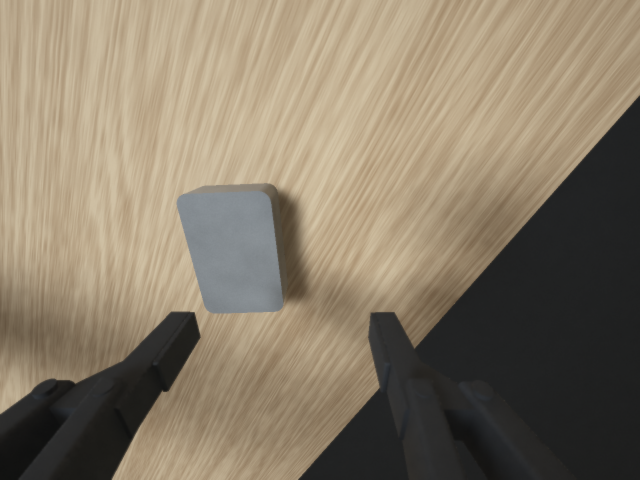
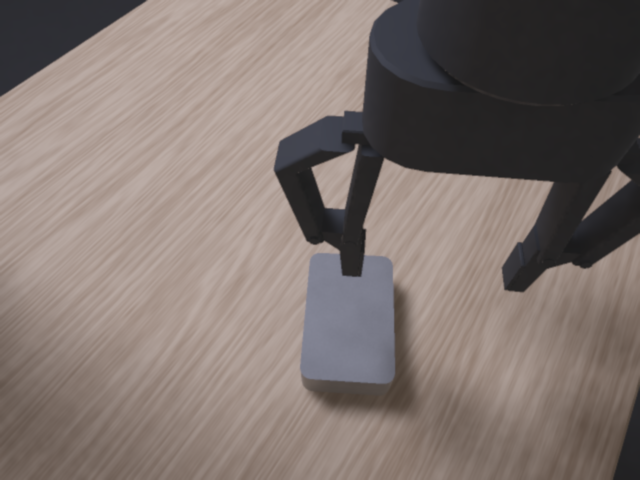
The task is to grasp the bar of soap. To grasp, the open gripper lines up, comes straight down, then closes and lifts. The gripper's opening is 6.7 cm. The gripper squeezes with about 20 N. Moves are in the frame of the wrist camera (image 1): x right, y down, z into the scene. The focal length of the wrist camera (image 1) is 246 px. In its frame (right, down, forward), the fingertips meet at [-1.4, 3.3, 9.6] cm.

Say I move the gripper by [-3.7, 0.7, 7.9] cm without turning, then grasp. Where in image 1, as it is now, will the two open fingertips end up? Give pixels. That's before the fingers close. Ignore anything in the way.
[201, 296] and [294, 296]

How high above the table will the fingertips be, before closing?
0.9 cm

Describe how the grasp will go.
It's held firmly, and lifts cleanly.

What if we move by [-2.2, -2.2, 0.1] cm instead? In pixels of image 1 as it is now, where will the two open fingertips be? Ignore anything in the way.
[145, 267] and [313, 267]

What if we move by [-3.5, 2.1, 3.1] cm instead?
[160, 343] and [289, 343]
